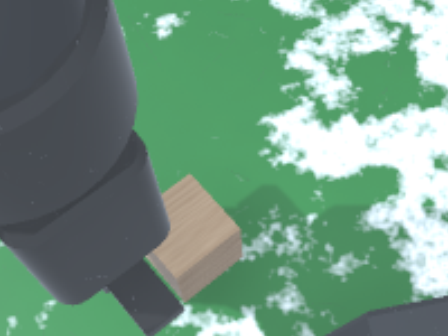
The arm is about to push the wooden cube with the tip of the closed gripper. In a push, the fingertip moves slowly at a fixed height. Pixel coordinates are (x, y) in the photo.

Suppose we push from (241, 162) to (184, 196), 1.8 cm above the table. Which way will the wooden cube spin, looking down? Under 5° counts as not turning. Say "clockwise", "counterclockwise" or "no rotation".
counterclockwise
